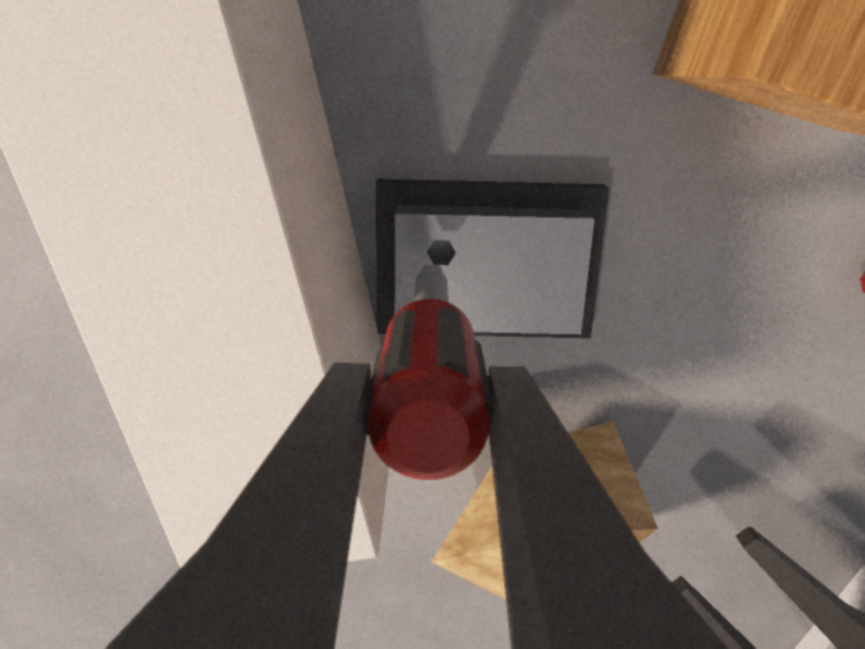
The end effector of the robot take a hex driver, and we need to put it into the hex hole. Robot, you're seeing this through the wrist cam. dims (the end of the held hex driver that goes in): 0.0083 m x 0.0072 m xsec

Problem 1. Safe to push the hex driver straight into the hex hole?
Not yet. Swing the hex driver's back end 3.6° further from the camera, pivoting on its leading end. Move the hex driver 2.7 mm to the right and 2.5 mm nearer to the camera. Then slide it straight in.
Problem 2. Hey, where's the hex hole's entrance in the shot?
(441, 252)
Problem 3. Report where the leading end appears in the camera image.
(431, 277)
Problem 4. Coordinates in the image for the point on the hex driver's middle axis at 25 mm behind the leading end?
(431, 304)
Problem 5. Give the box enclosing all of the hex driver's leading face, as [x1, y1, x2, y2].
[419, 266, 444, 289]
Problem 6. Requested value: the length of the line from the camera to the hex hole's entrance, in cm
18.8 cm
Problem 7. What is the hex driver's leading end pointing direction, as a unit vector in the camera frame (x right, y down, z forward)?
[0.00, -0.31, 0.95]
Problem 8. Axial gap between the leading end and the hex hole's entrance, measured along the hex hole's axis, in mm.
15.9 mm
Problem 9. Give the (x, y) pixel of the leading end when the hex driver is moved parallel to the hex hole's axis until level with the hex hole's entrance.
(432, 261)
